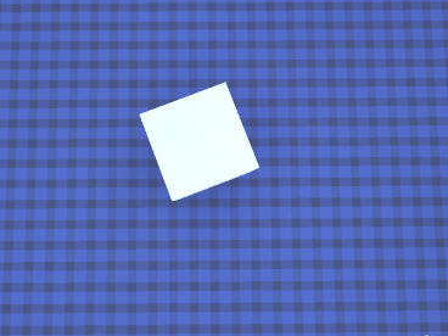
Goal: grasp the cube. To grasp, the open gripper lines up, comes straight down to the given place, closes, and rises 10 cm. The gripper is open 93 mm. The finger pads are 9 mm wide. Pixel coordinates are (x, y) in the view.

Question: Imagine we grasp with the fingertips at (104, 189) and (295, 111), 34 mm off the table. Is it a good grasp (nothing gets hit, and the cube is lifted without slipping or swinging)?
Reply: Yes
